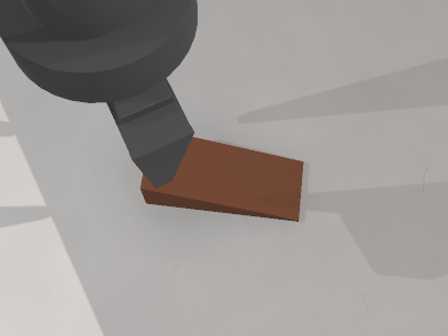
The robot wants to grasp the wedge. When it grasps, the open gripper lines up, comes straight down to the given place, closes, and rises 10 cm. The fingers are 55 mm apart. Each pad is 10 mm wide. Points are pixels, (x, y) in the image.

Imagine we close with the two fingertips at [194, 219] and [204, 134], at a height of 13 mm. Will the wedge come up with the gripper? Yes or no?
Yes
